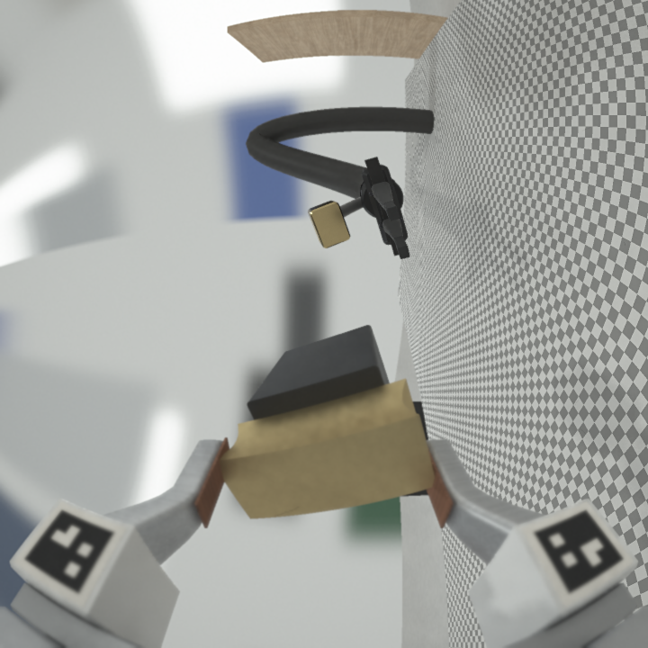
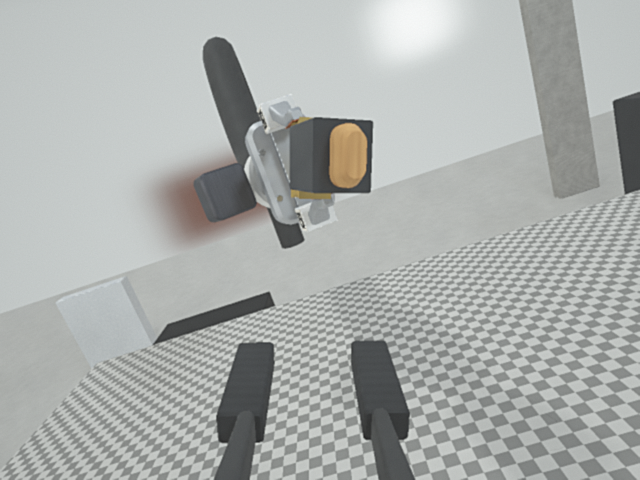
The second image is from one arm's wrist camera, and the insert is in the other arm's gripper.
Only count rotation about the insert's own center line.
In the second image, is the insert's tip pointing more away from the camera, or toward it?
Toward
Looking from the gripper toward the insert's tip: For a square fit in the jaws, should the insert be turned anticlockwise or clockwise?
Clockwise
